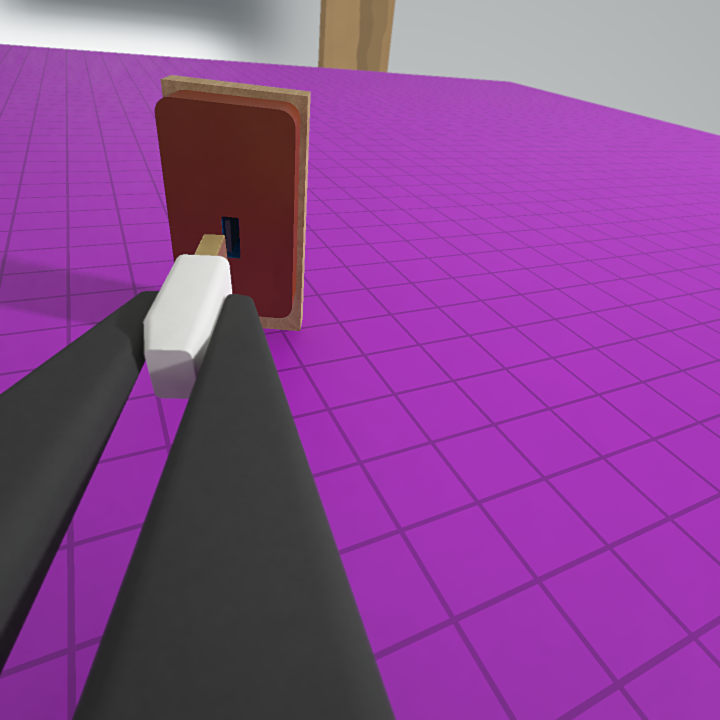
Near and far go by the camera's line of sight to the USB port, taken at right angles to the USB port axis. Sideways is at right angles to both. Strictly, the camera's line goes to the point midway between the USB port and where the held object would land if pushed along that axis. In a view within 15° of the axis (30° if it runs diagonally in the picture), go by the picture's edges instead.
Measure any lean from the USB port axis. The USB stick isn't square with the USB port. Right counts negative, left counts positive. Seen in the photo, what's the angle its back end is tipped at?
-3.5°
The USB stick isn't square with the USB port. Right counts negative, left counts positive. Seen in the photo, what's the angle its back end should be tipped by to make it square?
3.5°
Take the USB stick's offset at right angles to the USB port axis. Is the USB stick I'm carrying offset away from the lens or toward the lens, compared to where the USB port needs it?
It's offset toward the lens.
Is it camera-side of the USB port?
Yes.
